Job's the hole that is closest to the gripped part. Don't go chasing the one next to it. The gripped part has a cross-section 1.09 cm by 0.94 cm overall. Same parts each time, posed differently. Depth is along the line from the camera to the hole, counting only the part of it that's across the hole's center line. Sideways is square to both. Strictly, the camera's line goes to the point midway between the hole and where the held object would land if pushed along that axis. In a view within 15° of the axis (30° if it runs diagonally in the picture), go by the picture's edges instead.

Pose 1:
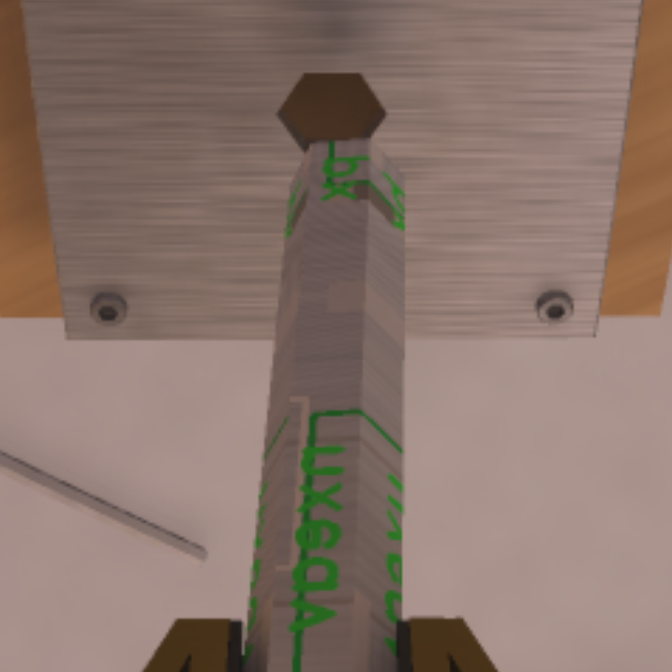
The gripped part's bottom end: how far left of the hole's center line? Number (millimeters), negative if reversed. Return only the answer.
-1
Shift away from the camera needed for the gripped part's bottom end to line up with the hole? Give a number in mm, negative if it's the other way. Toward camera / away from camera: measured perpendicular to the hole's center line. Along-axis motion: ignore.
1
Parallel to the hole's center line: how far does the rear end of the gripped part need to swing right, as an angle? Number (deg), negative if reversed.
3
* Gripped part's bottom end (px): (347, 179)
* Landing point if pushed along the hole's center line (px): (345, 101)
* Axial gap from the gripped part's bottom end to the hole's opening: 13 mm

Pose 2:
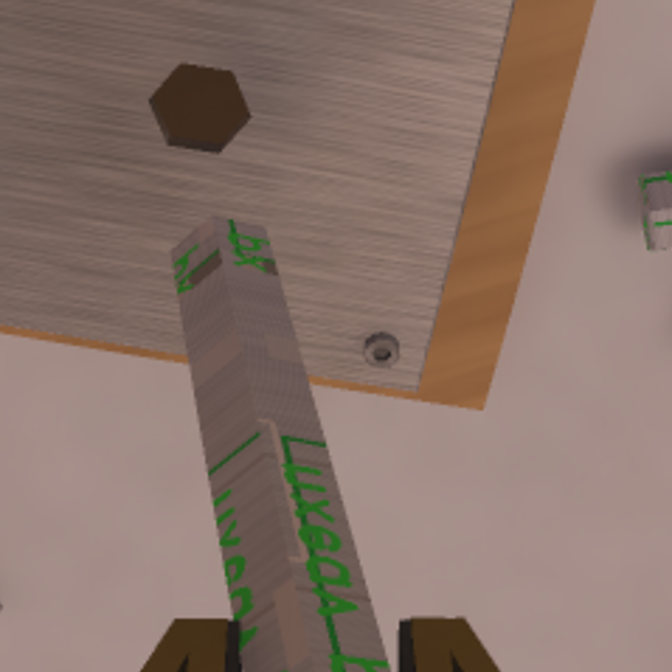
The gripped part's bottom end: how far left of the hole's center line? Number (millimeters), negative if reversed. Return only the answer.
-5
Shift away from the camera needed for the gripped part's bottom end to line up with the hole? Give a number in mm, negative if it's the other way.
-6
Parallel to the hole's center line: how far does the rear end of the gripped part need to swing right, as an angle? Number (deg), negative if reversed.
-10
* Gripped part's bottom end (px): (223, 261)
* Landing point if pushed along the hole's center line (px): (235, 169)
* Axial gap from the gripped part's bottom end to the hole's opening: 21 mm

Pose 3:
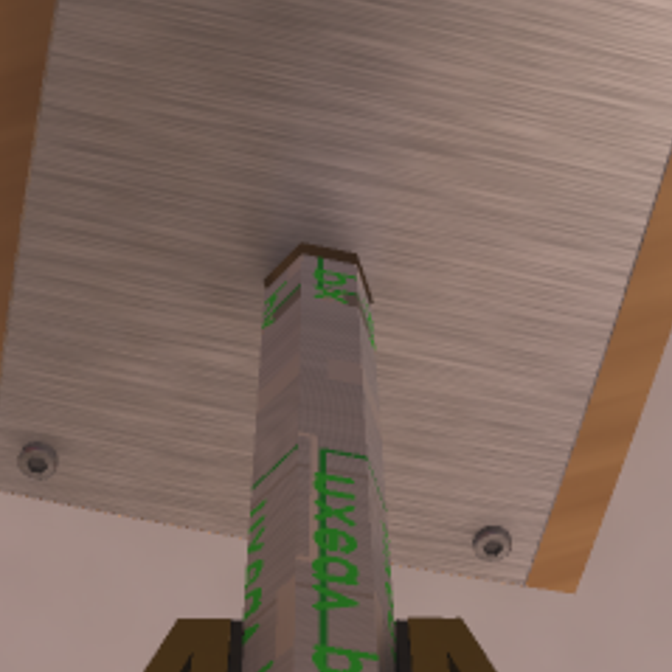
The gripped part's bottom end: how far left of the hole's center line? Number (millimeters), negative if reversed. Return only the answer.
0
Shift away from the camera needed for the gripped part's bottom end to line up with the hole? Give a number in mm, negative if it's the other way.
0
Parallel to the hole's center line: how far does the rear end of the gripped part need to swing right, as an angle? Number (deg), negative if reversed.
0
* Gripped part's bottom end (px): (318, 300)
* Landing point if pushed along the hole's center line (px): (318, 292)
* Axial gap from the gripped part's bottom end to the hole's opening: 2 mm

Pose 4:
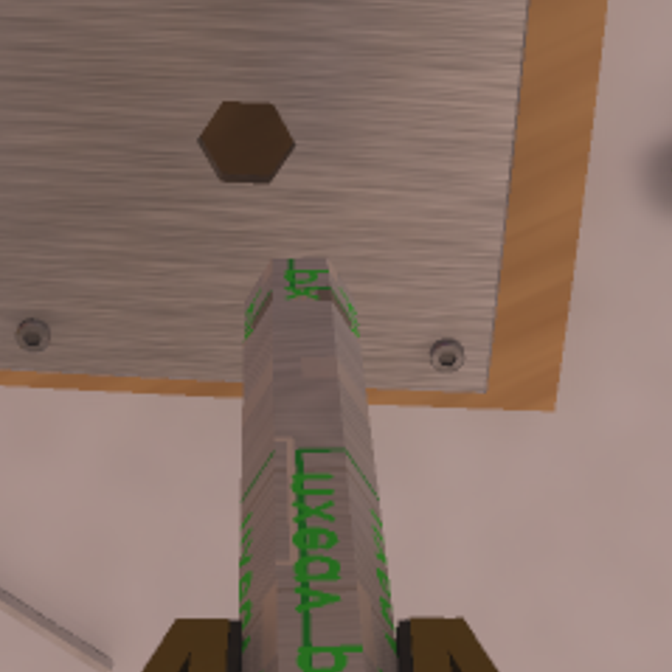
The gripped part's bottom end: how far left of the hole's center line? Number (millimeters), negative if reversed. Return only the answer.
-7
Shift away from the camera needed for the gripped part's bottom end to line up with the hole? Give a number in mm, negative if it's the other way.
-6
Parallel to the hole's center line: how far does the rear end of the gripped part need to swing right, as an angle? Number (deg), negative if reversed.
-2
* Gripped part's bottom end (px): (299, 300)
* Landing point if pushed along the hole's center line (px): (302, 194)
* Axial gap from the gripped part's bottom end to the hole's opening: 28 mm

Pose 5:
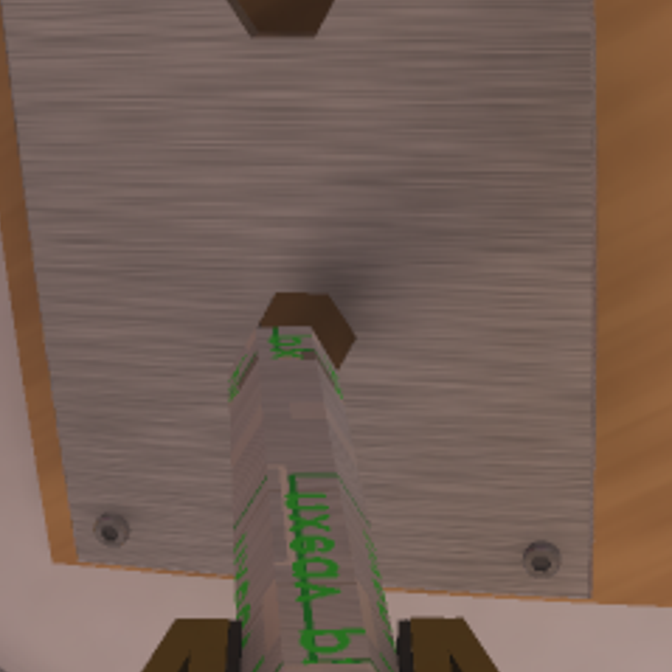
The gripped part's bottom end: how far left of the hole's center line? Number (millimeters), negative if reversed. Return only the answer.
0
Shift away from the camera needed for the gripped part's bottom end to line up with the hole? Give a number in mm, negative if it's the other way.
0
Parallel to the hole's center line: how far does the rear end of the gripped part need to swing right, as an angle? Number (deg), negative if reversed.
-12
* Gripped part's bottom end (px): (282, 370)
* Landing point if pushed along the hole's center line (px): (303, 334)
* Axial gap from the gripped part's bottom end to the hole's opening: 9 mm

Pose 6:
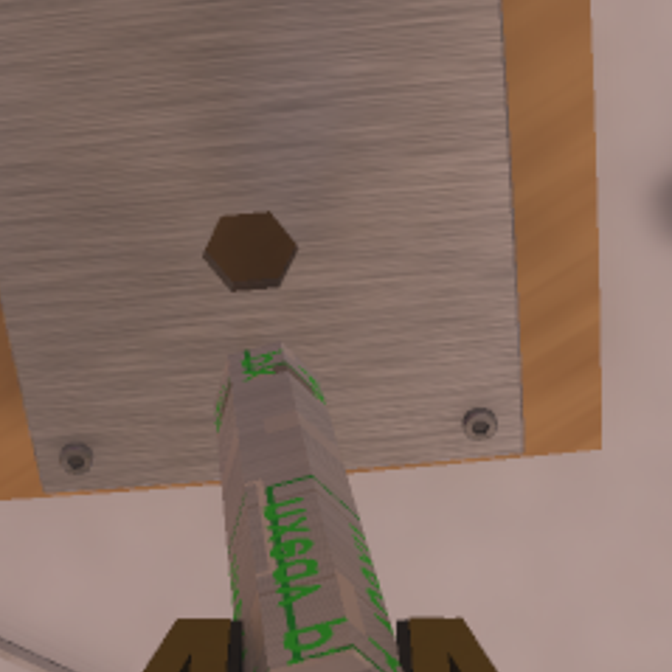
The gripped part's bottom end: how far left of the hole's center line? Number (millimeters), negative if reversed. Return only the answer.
-3
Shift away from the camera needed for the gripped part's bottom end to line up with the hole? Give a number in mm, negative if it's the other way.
-3
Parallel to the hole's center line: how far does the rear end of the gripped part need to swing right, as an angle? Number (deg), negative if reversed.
-4
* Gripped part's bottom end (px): (265, 390)
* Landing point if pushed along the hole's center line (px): (271, 274)
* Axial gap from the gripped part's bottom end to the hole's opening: 26 mm

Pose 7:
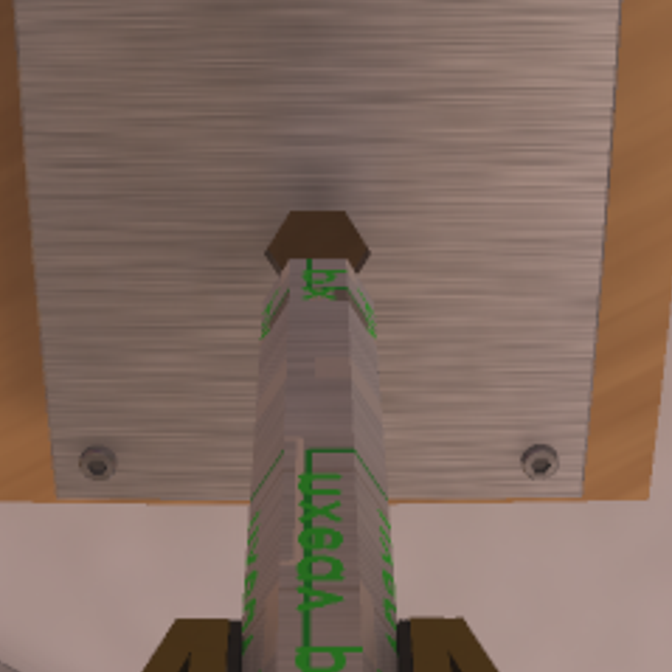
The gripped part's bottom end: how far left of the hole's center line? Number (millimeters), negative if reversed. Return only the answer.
0
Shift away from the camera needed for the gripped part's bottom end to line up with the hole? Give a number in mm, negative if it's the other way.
0
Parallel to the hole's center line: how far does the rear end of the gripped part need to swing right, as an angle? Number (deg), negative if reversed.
0
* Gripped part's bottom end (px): (318, 300)
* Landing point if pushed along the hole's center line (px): (318, 253)
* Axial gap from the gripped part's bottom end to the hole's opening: 11 mm

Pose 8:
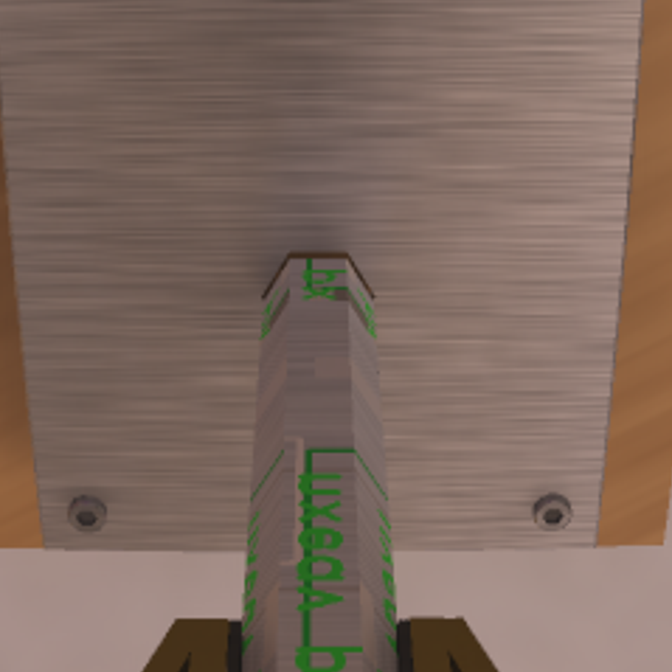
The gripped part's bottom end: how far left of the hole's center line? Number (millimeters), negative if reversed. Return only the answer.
0
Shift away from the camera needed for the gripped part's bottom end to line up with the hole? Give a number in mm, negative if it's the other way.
0
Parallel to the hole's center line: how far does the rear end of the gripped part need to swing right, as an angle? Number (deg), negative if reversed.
0
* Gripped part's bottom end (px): (318, 300)
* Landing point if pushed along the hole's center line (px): (318, 296)
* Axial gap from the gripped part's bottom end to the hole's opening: 1 mm
